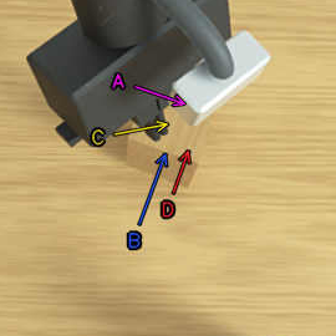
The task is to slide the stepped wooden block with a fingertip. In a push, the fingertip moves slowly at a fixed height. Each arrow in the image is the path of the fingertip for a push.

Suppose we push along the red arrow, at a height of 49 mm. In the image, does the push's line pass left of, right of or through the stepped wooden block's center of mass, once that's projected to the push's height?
Right of it

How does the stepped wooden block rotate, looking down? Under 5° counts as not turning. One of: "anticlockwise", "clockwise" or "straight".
anticlockwise
